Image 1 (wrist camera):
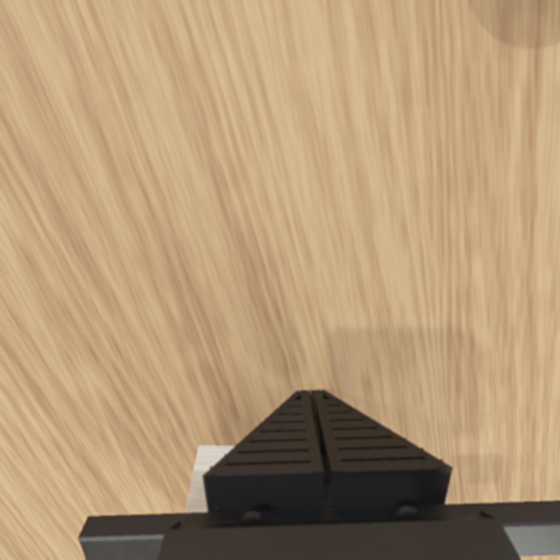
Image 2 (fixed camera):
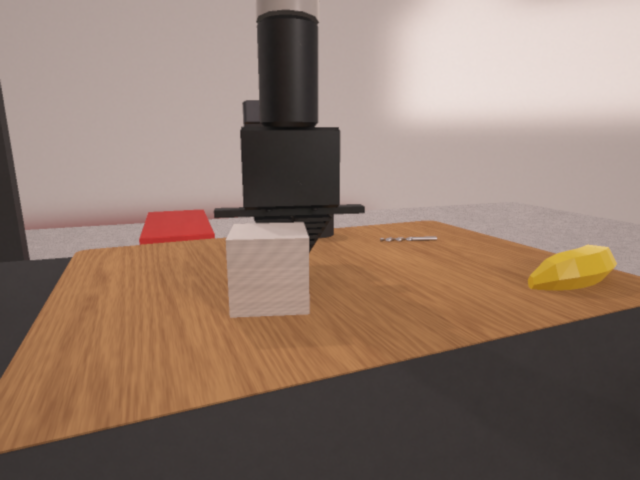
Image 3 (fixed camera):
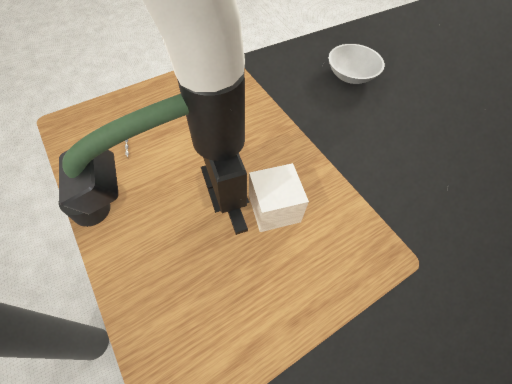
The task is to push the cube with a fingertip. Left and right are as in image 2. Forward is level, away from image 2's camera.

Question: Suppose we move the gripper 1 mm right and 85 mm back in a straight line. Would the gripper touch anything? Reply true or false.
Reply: true
